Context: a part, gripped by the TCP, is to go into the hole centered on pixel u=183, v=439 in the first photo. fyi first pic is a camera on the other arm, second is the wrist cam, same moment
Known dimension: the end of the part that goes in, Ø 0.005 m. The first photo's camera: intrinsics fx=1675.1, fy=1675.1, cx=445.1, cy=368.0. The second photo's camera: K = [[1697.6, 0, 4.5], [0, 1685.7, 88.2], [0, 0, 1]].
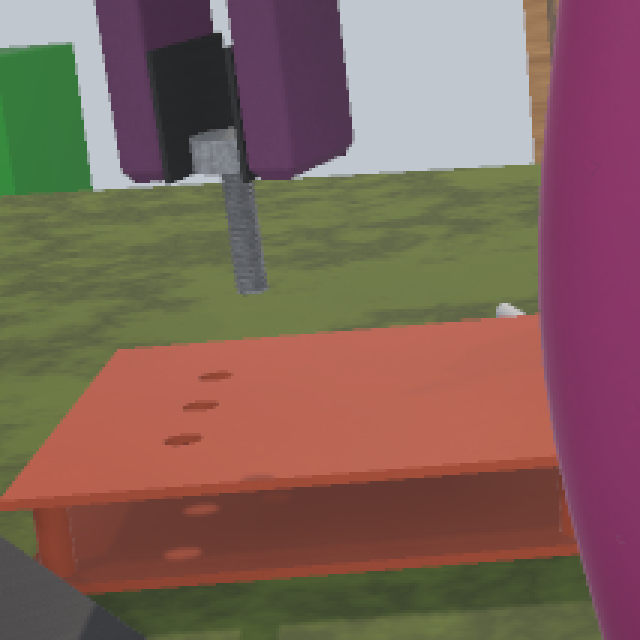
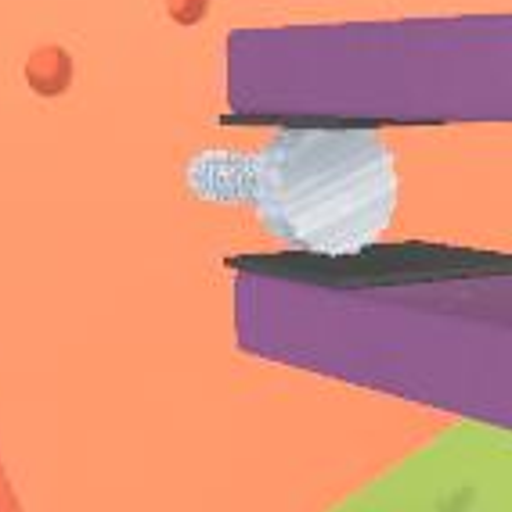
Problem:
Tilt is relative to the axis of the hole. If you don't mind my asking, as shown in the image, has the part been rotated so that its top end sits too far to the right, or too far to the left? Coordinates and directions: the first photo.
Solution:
Its top end sits 2° too far to the left.
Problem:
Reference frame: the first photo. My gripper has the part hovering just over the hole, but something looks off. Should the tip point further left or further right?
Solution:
Further left.
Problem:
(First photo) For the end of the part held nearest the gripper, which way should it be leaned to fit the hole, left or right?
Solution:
right
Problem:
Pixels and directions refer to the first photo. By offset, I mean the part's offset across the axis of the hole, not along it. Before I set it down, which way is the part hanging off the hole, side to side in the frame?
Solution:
Right
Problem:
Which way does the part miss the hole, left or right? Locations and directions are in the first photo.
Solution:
right
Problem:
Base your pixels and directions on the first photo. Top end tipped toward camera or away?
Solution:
toward
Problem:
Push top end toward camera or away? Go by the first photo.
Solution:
away
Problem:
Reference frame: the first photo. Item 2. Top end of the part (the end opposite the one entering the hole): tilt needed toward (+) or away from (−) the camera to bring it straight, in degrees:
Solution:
-3°
